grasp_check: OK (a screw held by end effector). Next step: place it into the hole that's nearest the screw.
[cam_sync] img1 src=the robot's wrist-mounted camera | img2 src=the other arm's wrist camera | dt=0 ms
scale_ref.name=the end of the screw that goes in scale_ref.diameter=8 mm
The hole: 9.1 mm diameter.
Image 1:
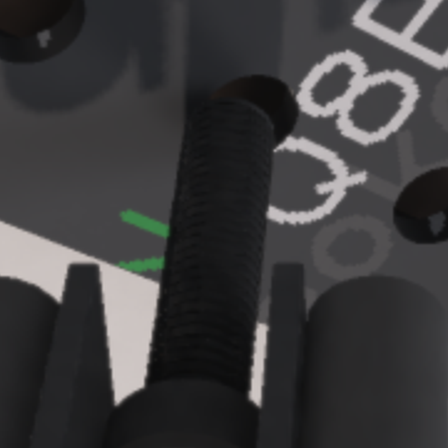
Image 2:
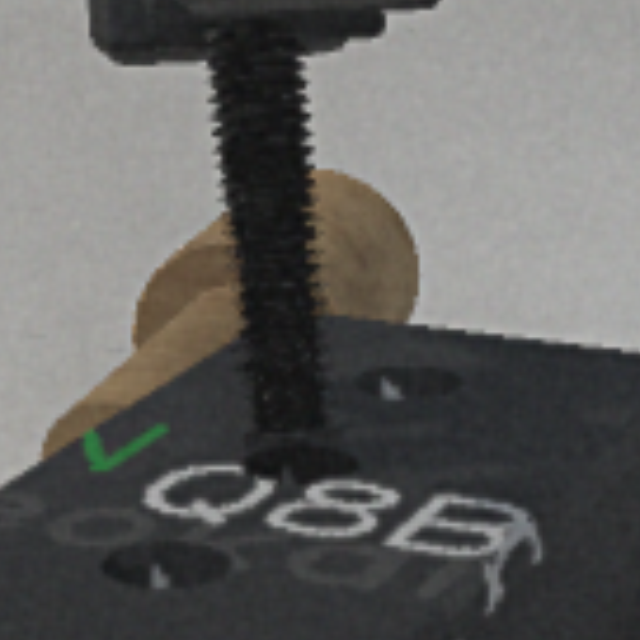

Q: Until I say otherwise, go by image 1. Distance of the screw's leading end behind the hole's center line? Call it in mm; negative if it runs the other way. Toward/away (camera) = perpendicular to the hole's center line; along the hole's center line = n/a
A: -0.6
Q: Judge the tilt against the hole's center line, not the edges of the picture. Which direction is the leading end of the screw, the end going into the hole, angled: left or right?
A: right
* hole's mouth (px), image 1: [248, 118]
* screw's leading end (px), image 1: [230, 131]
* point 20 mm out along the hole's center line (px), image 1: [313, 260]
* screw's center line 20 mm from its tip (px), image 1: [210, 286]
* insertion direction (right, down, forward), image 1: [-0.32, -0.53, 0.79]
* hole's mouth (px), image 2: [299, 464]
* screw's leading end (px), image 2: [292, 439]
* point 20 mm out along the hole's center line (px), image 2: [299, 207]
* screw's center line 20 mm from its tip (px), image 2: [267, 178]
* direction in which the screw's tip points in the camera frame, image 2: [0.09, 1.00, 0.02]
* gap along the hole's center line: 1.3 mm
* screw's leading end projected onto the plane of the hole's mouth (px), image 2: [292, 456]
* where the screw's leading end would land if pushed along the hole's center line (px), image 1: [226, 122]
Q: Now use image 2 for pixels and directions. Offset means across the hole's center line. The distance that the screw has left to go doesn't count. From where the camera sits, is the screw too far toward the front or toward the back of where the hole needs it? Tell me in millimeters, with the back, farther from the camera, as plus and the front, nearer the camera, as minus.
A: +2.0 mm
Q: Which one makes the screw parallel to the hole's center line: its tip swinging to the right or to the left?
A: left
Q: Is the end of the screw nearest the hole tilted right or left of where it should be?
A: right
